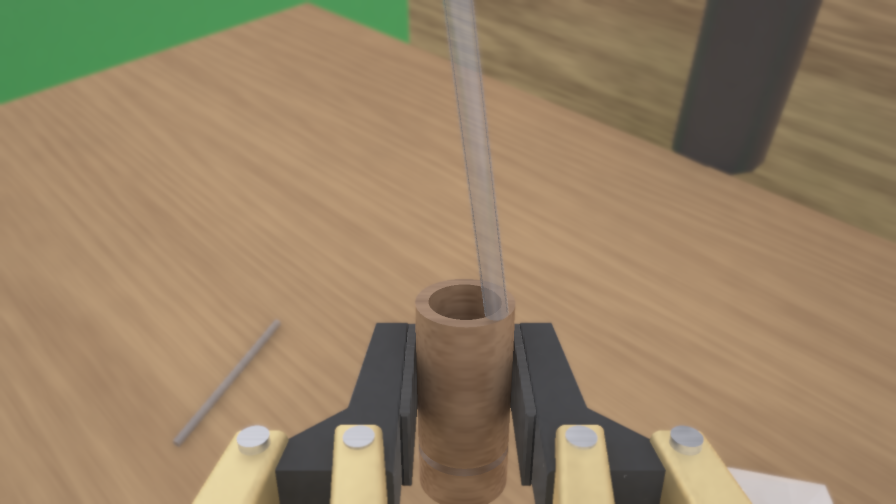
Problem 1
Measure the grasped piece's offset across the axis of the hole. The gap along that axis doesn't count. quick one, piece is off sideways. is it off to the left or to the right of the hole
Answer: to the right

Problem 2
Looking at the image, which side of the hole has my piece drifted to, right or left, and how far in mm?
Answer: Right, 5.6 mm

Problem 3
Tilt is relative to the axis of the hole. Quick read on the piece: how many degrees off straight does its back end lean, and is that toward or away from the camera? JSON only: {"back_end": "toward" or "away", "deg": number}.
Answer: {"back_end": "toward", "deg": 6}

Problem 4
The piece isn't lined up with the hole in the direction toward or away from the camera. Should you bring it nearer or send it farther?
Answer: Farther

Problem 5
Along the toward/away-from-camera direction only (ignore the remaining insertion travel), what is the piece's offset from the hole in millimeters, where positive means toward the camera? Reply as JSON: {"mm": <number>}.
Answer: {"mm": 6.6}

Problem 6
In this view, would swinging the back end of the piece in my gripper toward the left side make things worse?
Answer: Yes
